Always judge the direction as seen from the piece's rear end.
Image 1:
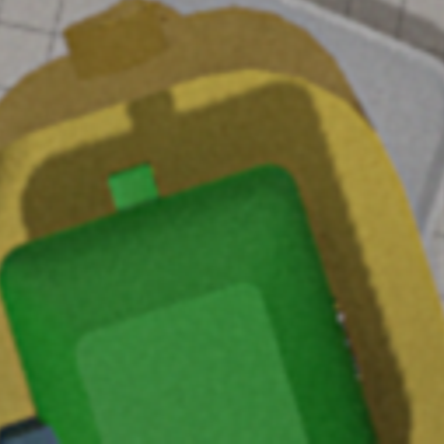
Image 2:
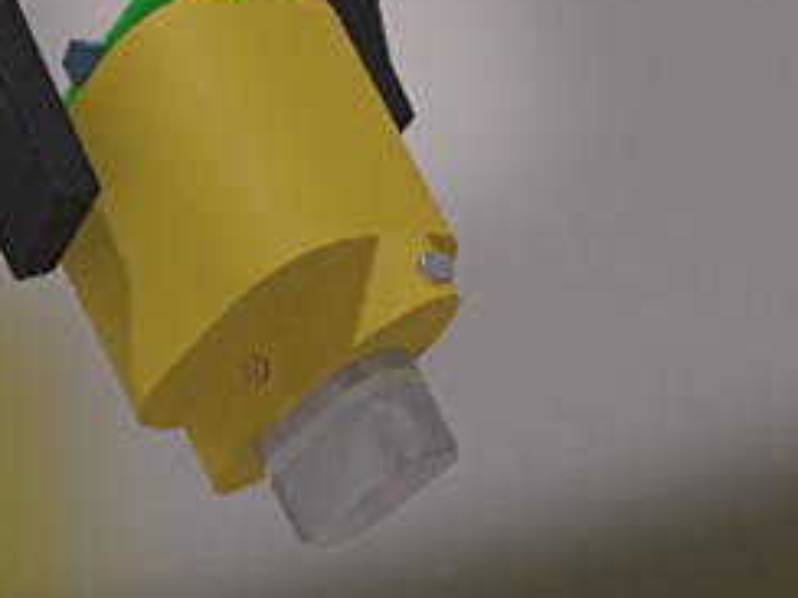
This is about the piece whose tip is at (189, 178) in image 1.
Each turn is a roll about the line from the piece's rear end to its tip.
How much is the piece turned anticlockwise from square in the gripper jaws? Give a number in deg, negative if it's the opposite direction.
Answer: 17
